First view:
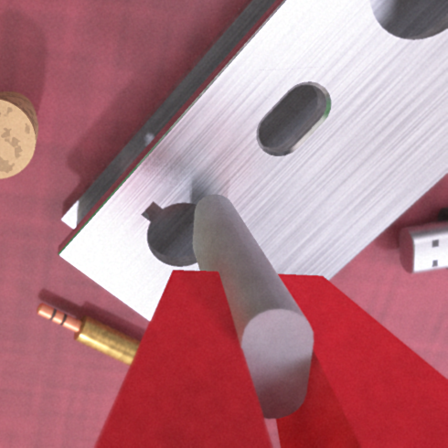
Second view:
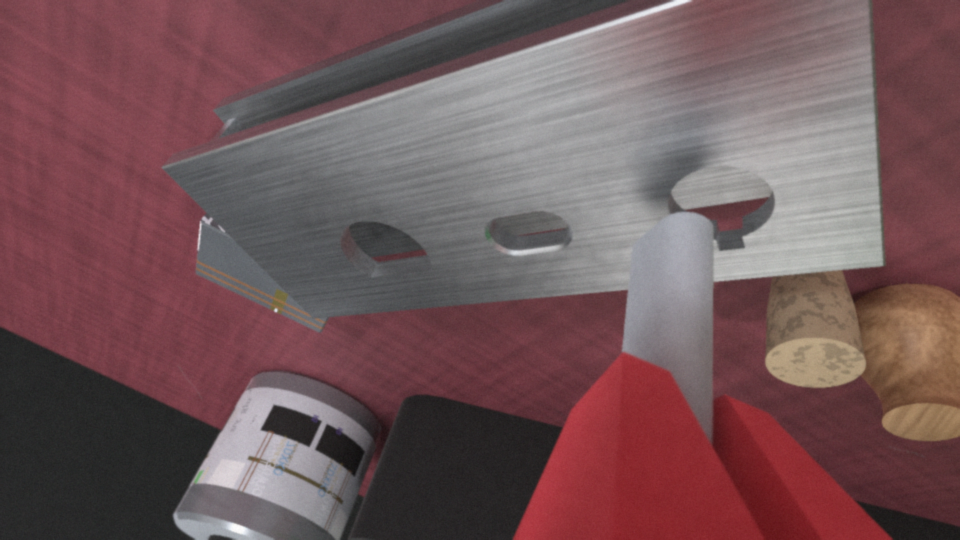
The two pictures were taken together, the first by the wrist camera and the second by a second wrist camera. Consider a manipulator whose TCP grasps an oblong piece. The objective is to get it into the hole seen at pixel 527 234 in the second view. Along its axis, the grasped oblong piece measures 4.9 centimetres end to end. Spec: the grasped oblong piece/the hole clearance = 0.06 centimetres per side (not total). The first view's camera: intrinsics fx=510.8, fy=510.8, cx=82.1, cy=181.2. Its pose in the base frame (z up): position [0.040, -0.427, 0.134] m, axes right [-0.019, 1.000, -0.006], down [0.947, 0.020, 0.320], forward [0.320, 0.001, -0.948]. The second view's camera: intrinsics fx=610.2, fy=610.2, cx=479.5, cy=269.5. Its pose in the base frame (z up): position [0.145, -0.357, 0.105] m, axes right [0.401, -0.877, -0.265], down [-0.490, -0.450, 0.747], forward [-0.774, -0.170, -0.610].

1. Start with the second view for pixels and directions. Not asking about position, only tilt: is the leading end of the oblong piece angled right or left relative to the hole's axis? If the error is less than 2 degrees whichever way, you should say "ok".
left
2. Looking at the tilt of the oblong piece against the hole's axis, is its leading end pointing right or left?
left
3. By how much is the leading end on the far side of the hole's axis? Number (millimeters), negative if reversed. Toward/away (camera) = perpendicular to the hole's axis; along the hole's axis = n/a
-13.4
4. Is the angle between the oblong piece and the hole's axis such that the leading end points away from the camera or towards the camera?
towards
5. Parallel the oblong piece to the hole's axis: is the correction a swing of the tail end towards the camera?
yes
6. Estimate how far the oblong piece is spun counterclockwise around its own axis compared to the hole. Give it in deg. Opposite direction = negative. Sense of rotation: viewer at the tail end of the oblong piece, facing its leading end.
39.2
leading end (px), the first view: [213, 228]
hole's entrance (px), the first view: [293, 119]
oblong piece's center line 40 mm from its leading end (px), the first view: [257, 326]
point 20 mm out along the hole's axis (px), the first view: [337, 143]
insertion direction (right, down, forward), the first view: [0.01, -0.32, 0.95]
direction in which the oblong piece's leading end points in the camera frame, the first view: [0.09, -0.25, 0.96]
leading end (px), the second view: [671, 240]
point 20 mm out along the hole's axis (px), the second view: [502, 317]
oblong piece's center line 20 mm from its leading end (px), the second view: [665, 350]
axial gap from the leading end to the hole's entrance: 7.4 mm
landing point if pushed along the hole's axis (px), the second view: [674, 208]
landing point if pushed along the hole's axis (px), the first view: [205, 215]
